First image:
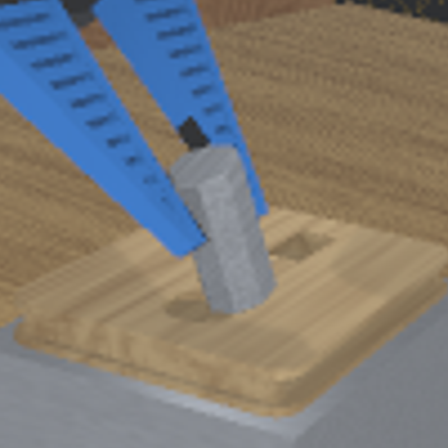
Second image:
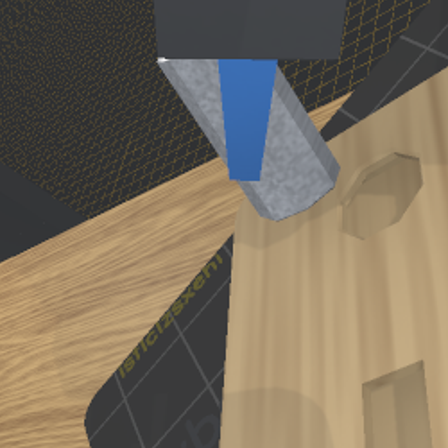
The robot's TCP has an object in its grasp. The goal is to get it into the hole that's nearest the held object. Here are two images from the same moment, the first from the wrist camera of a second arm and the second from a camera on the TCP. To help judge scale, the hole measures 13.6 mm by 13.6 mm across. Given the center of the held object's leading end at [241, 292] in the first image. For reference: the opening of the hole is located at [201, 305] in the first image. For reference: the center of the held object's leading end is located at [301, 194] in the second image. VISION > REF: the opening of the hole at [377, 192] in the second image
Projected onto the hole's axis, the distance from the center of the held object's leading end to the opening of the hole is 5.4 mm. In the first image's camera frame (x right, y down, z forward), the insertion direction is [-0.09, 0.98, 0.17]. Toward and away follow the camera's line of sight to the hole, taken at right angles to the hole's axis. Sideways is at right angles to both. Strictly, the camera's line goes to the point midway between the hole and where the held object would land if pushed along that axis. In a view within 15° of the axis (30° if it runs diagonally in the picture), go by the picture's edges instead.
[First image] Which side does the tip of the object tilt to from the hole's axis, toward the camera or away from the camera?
Away
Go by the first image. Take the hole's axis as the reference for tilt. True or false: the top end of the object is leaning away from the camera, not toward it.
False
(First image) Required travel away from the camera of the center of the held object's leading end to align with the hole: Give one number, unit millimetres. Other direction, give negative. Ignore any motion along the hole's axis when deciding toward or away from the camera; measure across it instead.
6
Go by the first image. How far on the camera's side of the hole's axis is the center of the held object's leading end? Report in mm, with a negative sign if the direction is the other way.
6
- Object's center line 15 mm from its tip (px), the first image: [221, 225]
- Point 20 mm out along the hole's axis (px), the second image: [284, 112]
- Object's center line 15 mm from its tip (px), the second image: [247, 111]
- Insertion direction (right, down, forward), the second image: [0.73, 0.50, 0.46]
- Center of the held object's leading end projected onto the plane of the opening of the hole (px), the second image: [325, 213]
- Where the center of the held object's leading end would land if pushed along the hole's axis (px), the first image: [239, 320]
